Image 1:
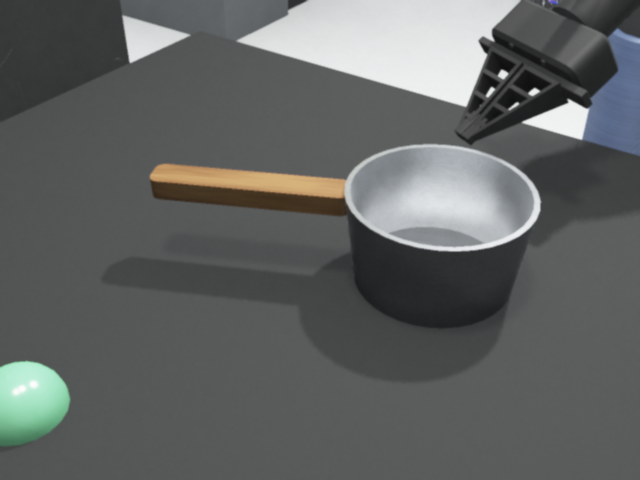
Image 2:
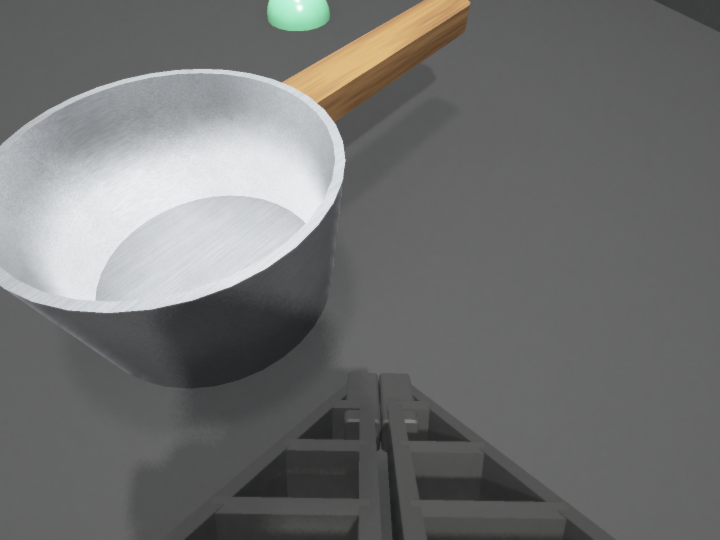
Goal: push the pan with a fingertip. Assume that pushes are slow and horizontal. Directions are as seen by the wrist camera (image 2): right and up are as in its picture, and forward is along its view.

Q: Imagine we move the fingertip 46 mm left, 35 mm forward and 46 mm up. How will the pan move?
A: It slides along with almost no turn.

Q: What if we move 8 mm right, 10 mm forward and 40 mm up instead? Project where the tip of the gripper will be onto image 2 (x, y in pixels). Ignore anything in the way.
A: [403, 238]

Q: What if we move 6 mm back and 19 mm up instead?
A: [378, 316]
